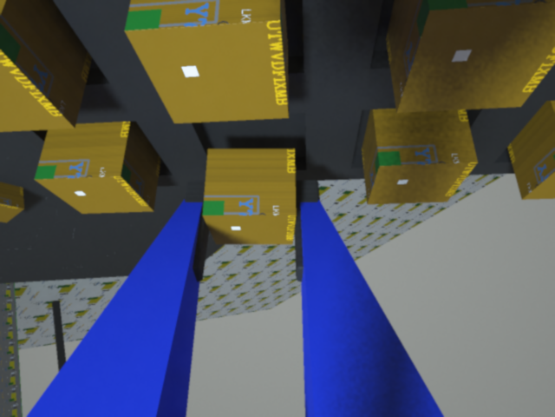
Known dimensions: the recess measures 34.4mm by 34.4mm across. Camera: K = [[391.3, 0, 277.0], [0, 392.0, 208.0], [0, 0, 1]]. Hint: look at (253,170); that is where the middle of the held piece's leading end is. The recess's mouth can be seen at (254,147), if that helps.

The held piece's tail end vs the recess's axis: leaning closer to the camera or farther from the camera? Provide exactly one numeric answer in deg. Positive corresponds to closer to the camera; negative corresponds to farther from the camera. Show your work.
If it were straight, the held piece would be seen about 61° from end-on
It's seen about 61° from end-on
Its tail end leans 61 - 61 = 0°
Answer: 0
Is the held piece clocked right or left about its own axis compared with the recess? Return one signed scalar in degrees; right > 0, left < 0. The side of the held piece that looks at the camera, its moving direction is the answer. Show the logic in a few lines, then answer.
Across its leading end, its midline runs from (214,170) to (293,170)
Matched to the recess, that would run from (214,171) to (293,168)
So it's rolled about 5° right
Answer: +5
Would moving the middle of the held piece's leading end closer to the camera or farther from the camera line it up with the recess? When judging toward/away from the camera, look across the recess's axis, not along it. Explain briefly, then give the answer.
Leading end at (253,170), recess at (254,147)
Gap along the axis ≈ 6.4 mm
Pushed straight in, it lands at (254,153)
Its miss has a component of 6.6 px farther from the camera
Scale that way ≈ 1.56 px/mm
Offset = 6.6 / 1.56 = 4.2 mm
Answer: Closer
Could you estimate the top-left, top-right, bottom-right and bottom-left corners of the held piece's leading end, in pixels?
(207,148), (294,148), (291,187), (219,187)
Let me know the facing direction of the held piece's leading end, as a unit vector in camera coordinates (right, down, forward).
[0.00, -0.92, 0.40]
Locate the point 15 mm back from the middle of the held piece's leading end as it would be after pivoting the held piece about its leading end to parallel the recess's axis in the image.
(252,210)
